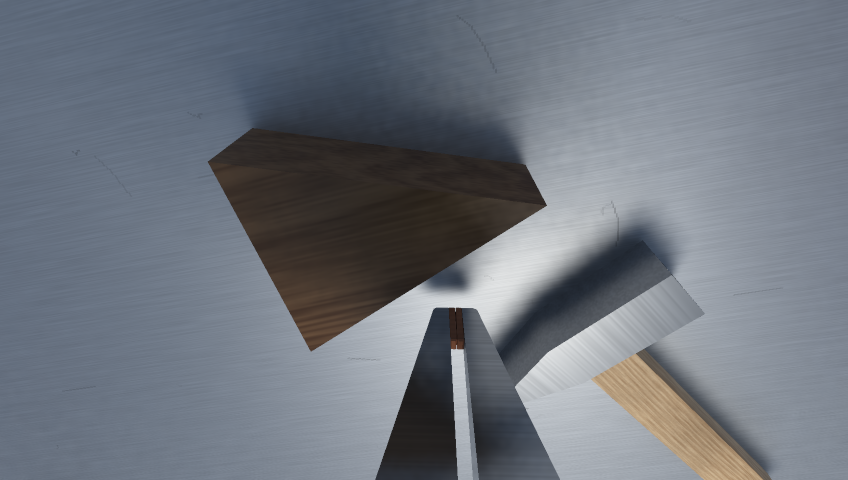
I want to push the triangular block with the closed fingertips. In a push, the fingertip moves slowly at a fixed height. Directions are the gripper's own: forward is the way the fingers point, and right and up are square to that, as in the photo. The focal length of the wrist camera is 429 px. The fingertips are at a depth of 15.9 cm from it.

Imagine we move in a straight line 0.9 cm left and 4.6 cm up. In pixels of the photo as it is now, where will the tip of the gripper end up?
(433, 198)

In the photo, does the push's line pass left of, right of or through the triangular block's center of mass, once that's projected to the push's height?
Right of it

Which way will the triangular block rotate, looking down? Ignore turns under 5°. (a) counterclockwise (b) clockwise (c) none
a
